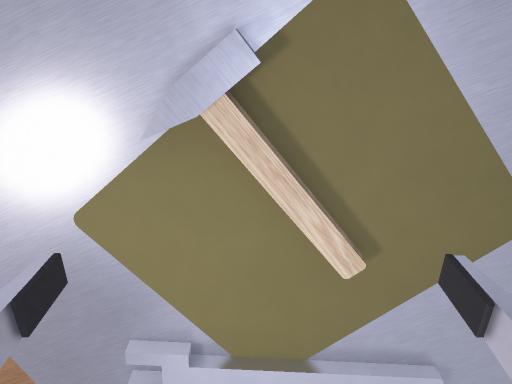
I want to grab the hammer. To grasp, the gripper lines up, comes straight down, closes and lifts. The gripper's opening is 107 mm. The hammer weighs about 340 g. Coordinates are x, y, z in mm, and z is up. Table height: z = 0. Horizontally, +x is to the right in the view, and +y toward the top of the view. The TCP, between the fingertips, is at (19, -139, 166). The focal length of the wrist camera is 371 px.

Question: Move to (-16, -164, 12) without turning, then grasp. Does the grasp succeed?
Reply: No.
